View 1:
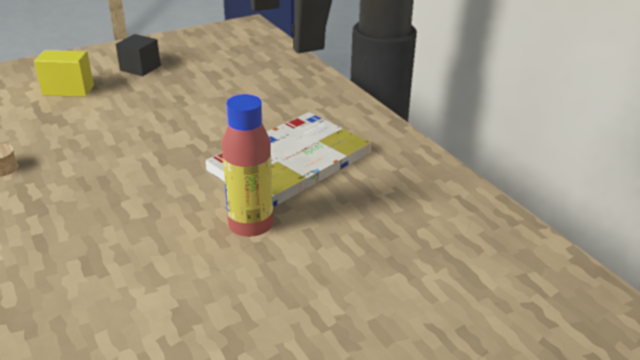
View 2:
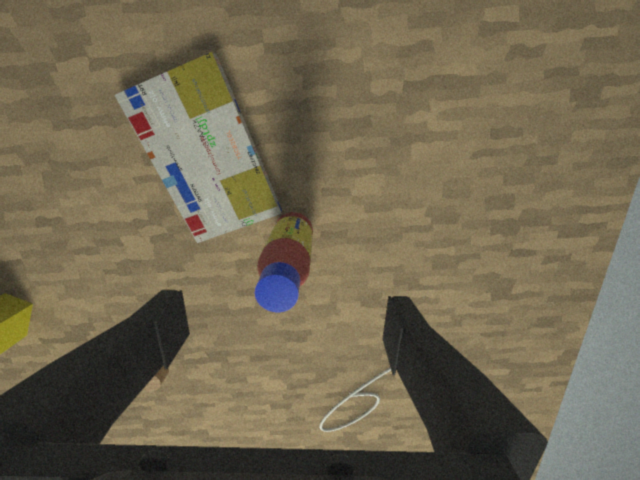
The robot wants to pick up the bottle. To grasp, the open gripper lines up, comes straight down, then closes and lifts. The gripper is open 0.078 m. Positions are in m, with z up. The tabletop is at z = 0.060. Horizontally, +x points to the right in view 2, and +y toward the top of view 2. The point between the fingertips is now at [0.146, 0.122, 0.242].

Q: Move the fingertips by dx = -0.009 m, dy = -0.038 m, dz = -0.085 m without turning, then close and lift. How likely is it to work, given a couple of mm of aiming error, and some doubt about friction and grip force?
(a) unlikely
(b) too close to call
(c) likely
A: c

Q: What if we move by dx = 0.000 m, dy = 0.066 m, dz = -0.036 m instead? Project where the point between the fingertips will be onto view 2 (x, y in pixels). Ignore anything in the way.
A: [288, 133]

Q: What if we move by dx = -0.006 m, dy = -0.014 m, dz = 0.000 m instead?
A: [272, 342]

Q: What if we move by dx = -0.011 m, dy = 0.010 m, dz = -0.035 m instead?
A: [270, 253]

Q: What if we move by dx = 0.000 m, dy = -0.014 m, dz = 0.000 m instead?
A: [287, 343]

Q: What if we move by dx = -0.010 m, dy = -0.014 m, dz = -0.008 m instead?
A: [266, 331]

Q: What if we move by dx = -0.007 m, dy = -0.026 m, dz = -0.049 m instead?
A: [285, 299]

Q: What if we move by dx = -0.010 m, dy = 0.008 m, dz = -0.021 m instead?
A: [269, 271]
